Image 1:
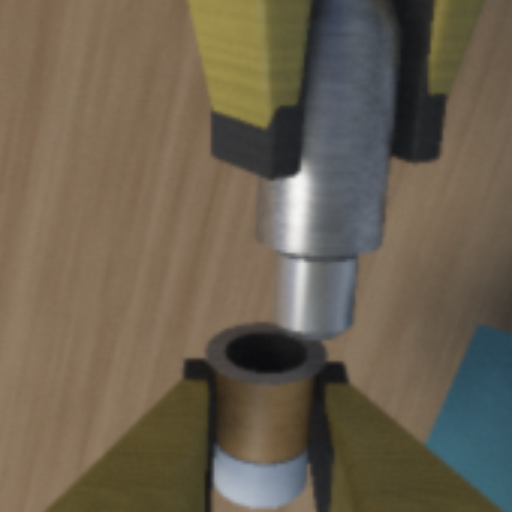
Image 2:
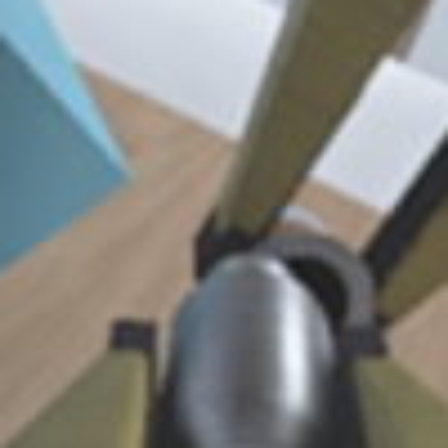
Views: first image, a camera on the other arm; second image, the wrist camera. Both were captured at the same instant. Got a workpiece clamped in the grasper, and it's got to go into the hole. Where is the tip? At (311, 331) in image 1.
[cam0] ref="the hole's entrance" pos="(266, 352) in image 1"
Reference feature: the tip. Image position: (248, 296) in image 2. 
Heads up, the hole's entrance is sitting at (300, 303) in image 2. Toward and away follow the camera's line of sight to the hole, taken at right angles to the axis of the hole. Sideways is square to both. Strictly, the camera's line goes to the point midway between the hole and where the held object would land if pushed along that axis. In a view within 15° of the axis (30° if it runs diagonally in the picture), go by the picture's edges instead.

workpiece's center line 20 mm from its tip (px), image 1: (321, 197)
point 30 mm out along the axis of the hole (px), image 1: (275, 158)
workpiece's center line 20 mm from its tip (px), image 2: (247, 367)
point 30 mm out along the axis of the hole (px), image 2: (338, 377)
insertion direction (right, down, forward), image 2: [-0.05, -0.33, 0.94]
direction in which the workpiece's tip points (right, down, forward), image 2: [0.05, -0.46, 0.89]
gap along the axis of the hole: 0.26 cm
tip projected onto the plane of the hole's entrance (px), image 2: (246, 290)
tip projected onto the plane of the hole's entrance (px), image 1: (310, 346)

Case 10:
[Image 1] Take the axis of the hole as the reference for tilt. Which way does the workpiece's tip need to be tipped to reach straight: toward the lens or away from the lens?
Away from the lens, by 10°.

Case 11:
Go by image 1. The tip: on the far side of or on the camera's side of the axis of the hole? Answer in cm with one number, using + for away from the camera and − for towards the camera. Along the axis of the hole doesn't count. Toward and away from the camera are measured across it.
0.25

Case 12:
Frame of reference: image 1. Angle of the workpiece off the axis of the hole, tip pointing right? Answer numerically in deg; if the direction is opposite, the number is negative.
0

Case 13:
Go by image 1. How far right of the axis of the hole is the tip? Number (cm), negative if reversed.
0.66

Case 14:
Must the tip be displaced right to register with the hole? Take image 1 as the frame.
no

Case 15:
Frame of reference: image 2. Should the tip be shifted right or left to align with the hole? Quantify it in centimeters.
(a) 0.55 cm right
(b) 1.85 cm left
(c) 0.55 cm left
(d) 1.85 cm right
a

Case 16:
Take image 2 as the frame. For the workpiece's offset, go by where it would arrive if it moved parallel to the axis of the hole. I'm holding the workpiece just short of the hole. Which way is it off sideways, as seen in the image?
Left.

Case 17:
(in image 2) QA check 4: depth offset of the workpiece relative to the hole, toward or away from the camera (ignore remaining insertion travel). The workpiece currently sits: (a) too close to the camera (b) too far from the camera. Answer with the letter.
a

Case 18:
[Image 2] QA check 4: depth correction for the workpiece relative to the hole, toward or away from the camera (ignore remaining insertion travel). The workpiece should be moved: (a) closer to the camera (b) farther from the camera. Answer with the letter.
b
